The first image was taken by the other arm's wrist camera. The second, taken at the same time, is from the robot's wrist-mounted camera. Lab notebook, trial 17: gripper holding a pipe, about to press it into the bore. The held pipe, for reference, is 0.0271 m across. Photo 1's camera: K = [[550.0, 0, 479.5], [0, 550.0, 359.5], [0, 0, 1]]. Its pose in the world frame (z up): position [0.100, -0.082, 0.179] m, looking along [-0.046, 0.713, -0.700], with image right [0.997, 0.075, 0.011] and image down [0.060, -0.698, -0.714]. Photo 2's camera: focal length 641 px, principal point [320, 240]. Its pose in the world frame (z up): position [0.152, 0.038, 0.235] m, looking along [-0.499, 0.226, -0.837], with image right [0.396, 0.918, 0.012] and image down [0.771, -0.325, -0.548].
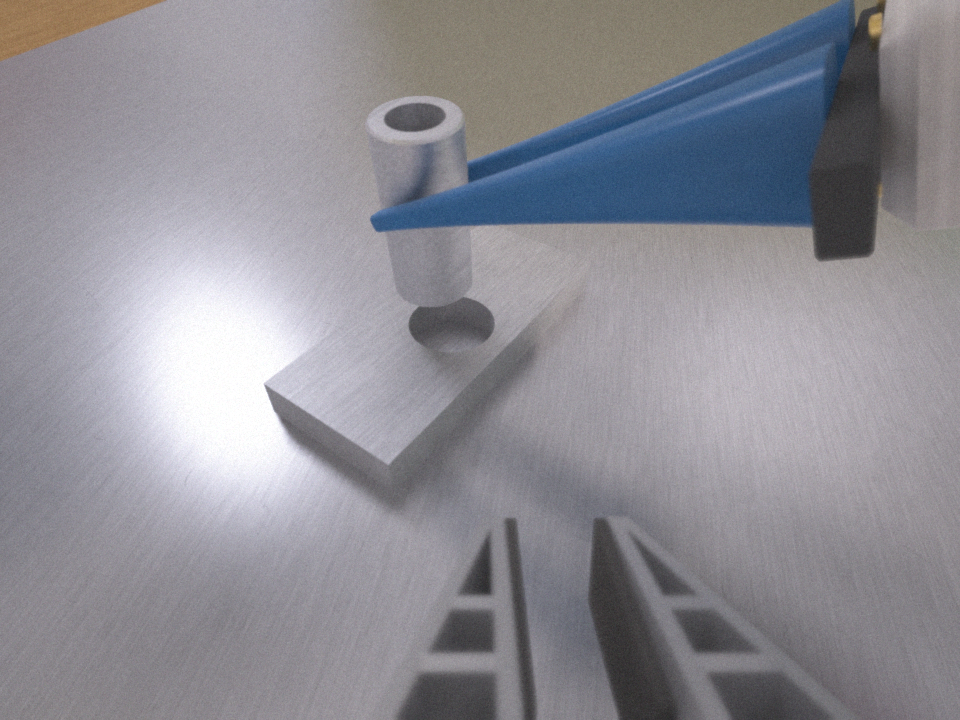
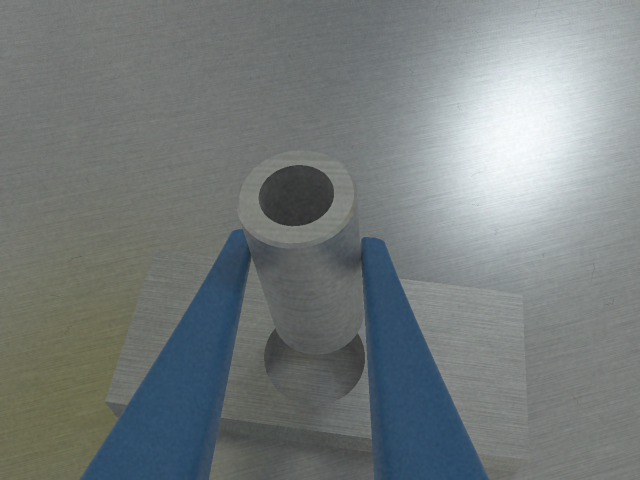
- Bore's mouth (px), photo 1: [451, 322]
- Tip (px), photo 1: [434, 280]
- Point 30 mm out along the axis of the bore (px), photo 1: [449, 252]
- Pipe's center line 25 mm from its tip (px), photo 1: [426, 220]
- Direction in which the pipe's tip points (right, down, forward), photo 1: [0.03, 0.65, 0.76]
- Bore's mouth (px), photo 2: [314, 355]
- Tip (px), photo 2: [318, 311]
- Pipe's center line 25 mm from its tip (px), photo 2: [310, 269]
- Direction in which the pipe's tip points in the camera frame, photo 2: [0.08, 0.54, 0.84]
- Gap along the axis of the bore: 0.0159 m
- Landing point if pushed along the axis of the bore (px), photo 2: [317, 334]
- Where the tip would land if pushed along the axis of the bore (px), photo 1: [436, 315]
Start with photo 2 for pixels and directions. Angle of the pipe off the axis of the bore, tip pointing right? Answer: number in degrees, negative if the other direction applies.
5
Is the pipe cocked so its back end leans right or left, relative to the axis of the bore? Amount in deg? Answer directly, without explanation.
5 deg left
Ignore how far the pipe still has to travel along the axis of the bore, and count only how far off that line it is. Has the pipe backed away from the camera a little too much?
Yes
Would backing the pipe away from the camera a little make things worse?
Yes
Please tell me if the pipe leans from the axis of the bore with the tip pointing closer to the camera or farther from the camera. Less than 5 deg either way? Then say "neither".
neither
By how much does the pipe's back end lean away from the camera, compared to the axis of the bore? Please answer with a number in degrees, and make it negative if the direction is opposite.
0
